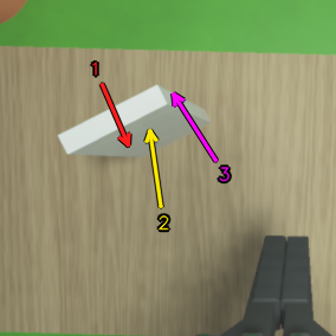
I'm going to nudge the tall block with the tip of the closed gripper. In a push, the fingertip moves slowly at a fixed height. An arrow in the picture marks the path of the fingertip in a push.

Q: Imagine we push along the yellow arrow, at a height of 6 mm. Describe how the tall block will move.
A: It slides, and turns clockwise by about 35° (seen from above).
